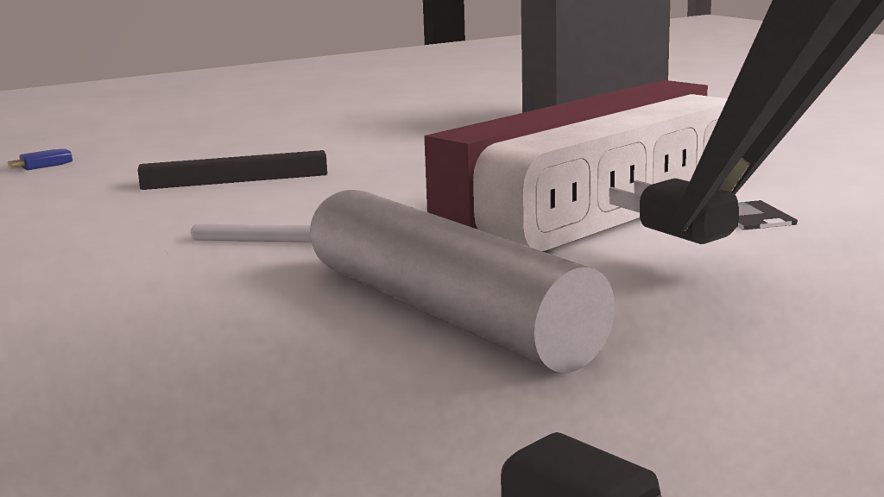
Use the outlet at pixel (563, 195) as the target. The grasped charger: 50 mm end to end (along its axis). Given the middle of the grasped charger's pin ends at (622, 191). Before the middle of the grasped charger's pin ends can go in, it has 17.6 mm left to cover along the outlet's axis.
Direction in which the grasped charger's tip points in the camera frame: [-0.56, -0.23, 0.79]
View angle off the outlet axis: 51°
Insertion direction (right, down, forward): [-0.69, -0.20, 0.70]
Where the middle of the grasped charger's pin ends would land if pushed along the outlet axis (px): (586, 184)
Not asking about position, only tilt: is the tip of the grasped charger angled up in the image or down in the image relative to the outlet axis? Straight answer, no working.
Up
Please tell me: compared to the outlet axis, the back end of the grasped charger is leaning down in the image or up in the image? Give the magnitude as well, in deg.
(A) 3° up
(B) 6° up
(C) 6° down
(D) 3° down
D
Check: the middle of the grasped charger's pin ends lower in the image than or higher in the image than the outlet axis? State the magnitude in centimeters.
Higher, 0.60 cm
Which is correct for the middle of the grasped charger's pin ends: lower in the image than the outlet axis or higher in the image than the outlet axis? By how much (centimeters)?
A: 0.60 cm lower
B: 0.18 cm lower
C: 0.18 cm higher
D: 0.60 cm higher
D
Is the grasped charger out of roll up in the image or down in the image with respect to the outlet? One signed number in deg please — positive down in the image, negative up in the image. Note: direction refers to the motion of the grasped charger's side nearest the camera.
2
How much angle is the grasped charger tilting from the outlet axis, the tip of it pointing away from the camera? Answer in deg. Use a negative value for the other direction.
9
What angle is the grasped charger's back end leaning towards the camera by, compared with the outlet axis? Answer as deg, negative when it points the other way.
9
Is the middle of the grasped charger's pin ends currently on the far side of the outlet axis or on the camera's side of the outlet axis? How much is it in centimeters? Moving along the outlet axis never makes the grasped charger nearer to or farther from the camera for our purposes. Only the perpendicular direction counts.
Far side, 1.23 cm
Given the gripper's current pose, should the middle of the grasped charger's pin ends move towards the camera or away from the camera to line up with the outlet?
Towards
